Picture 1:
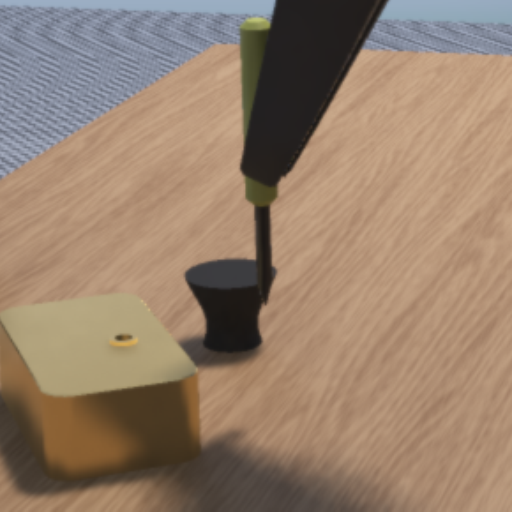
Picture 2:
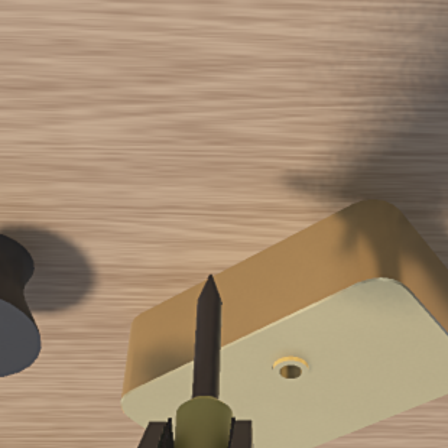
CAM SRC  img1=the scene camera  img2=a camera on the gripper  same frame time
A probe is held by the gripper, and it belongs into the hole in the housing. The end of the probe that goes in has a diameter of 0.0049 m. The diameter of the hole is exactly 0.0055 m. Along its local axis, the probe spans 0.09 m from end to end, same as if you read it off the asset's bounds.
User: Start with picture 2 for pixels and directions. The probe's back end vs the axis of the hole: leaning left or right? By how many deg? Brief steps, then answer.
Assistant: Leading end at (210, 275)
30 mm back along its center line: (205, 394)
If it were straight, that would be at (202, 394)
The difference has a component of 2.7 px right
At about 5.58 px/mm, that's 2.7 / 5.58 = 0.5 mm
Its back end leans asin(0.5 / 30) = 1° that way, so its leading end points left
So: Right, 1 degree
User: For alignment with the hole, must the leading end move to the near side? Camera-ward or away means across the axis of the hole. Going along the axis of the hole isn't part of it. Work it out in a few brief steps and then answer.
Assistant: Picture 2: leading end at (210, 275), hole at (290, 371)
Picture 1: leading end at (265, 304), hole at (123, 337)
Let g be the gap along the axis, d the offset away from picture 2's camera, and s the offset to the right in picture 2
s ≈ -17.9 mm
In picture 2 it looks -19.5 mm out along the axis: 0.78 g + 0.62 d + 0.03 s = -19.5
In picture 1 it looks 44.0 mm across the axis (right is positive): -0.91 d - 0.42 s = 44.0
Solving: g = 7.6 mm, d = -40.1 mm
So: No
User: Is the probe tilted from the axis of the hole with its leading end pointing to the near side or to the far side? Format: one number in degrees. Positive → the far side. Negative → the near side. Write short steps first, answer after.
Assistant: Leading end at (210, 275)
30 mm back along its center line: (205, 394)
If it were straight, that would be at (202, 394)
The difference has a component of 0.2 px to the near side
At about 3.35 px/mm, that's 0.2 / 3.35 = 0.1 mm
Its back end leans asin(0.1 / 30) = 0° that way
So: 0
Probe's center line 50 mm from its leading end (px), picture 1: (260, 148)
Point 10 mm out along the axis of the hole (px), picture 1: (122, 306)
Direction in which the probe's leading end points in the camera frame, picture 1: [0.03, 0.99, 0.15]
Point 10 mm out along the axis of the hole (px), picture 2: (290, 405)
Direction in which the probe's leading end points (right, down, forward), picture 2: [-0.04, -0.77, 0.63]
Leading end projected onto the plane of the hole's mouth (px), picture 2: (212, 248)
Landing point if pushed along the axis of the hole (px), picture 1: (266, 329)
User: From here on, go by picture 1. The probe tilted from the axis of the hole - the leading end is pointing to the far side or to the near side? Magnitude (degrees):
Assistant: Far side, 1 degree
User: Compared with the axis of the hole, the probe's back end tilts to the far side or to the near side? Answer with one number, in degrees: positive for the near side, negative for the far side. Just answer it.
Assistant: 1
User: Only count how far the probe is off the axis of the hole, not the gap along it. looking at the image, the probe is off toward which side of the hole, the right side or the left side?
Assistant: the right side
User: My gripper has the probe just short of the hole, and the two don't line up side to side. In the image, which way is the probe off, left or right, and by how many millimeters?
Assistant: Right, 44.0 mm
